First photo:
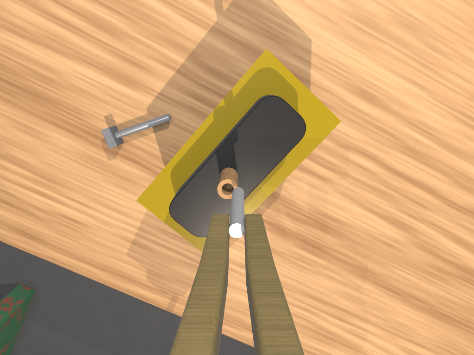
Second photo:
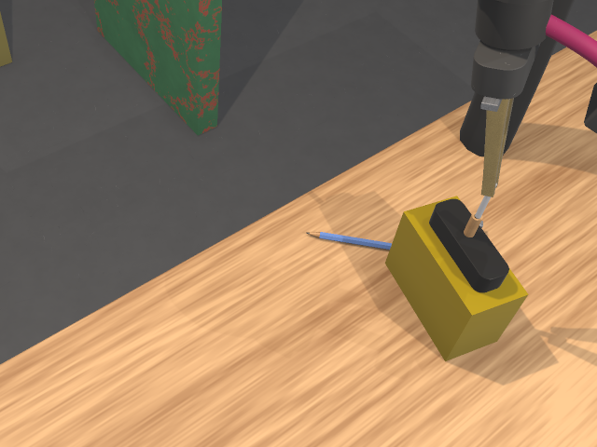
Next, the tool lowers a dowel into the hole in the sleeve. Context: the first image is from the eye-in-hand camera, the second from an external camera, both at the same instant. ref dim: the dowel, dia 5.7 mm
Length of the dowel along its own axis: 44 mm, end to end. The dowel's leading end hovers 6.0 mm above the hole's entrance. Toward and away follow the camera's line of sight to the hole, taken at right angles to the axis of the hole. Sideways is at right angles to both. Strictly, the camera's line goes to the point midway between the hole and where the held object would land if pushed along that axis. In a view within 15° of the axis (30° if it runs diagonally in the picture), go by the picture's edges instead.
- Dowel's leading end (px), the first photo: (238, 192)
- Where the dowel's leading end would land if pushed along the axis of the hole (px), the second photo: (475, 220)
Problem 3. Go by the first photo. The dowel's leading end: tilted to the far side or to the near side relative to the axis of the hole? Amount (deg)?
0 degrees
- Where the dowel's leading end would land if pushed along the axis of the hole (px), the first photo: (238, 189)
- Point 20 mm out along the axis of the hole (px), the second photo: (484, 202)
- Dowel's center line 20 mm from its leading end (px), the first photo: (237, 207)
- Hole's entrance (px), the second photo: (477, 216)
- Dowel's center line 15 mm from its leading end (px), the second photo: (483, 205)
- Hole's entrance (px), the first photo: (227, 189)
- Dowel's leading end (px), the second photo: (477, 216)
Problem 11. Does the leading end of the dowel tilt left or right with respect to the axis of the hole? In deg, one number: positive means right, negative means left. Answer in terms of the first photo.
1
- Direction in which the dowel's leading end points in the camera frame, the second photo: [-0.12, 0.62, 0.77]
